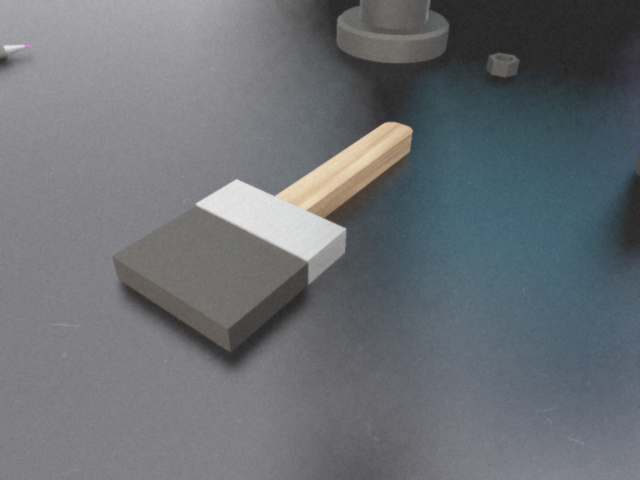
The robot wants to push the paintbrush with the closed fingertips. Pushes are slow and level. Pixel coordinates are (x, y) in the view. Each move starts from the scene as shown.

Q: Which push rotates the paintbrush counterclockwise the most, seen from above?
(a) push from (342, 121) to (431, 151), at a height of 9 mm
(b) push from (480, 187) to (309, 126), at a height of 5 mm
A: (b)
